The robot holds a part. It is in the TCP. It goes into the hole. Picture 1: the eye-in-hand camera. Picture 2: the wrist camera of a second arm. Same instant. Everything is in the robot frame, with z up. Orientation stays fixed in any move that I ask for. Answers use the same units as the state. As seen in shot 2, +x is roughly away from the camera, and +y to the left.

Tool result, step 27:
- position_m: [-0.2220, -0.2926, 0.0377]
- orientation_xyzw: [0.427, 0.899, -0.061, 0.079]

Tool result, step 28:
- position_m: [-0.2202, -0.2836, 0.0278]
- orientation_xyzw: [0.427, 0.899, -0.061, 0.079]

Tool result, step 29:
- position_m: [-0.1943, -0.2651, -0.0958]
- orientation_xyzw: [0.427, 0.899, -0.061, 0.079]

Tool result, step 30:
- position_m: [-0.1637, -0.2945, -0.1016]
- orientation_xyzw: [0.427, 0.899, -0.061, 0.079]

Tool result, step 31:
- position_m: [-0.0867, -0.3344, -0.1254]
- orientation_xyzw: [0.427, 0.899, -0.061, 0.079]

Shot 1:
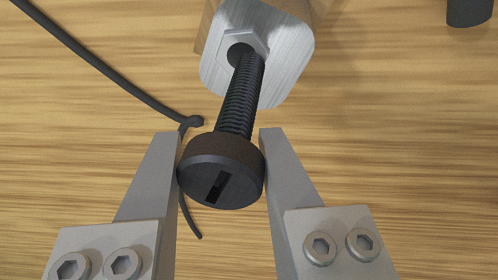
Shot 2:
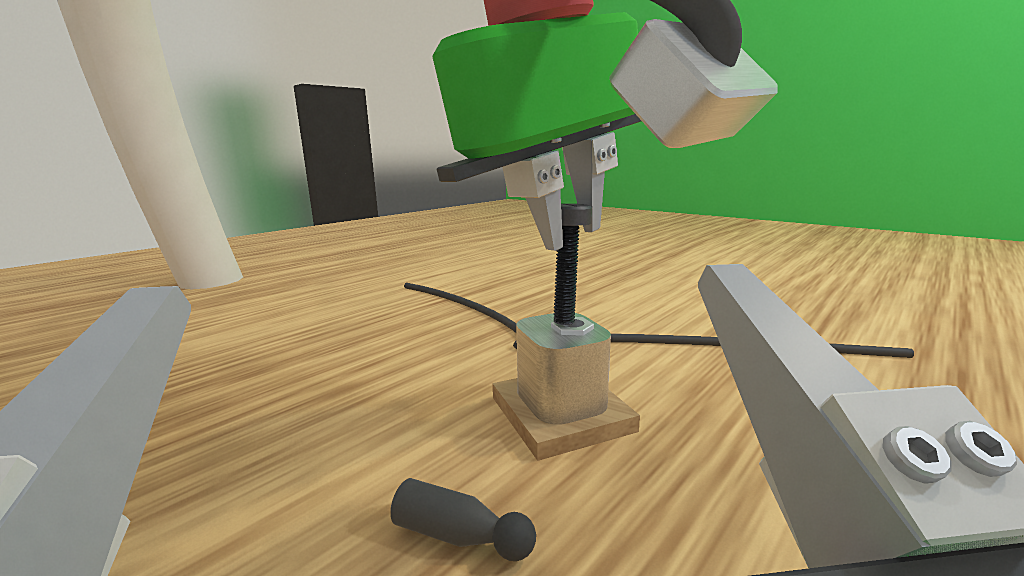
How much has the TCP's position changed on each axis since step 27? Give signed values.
[0.1353, -0.0418, -0.1631]
